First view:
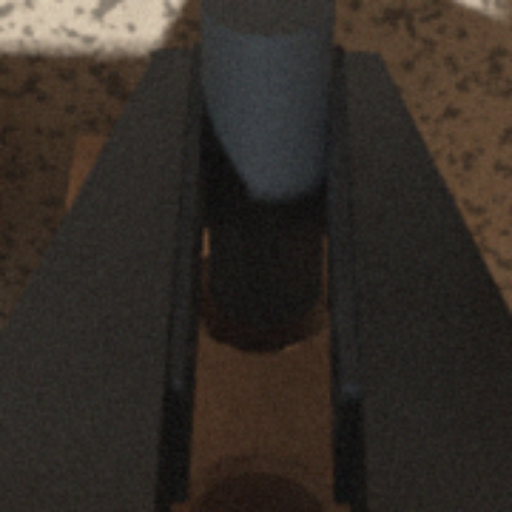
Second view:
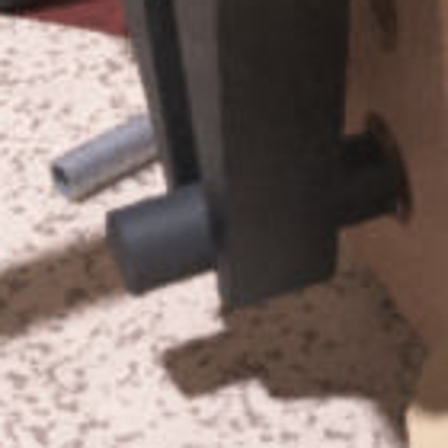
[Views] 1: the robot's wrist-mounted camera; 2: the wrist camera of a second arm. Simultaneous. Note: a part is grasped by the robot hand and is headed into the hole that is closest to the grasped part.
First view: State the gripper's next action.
It's lined up and straight, so slide it straight in.
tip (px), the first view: x=265, y=282
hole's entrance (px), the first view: x=262, y=293
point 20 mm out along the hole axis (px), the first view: x=263, y=142
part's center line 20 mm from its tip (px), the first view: x=266, y=130
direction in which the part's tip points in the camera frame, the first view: [-0.01, 0.77, 0.64]
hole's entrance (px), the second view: x=387, y=168
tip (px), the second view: x=379, y=171
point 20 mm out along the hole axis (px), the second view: x=241, y=214
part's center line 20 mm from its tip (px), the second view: x=233, y=218
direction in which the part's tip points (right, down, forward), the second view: [0.92, -0.30, 0.26]
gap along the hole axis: 1.1 mm
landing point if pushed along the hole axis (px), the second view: x=386, y=169
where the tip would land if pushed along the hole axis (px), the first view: x=265, y=290
